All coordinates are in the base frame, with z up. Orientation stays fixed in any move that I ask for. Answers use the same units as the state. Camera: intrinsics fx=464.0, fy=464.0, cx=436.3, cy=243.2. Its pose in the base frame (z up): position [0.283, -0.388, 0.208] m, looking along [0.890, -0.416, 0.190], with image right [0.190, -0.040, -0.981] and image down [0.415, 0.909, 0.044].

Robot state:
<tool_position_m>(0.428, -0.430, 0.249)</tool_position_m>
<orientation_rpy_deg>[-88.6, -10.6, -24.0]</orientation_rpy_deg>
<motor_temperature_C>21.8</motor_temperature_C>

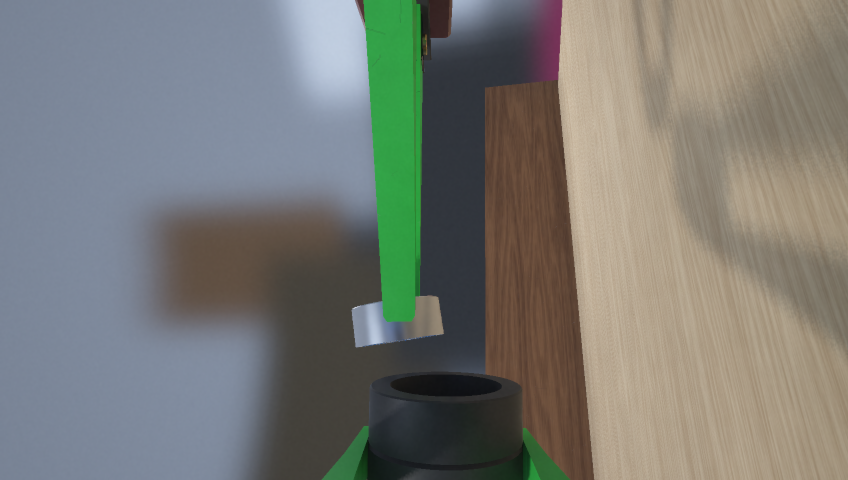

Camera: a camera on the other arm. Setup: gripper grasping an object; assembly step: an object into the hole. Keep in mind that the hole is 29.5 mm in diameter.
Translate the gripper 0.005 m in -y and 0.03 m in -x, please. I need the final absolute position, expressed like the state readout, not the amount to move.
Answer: (0.398, -0.435, 0.249)
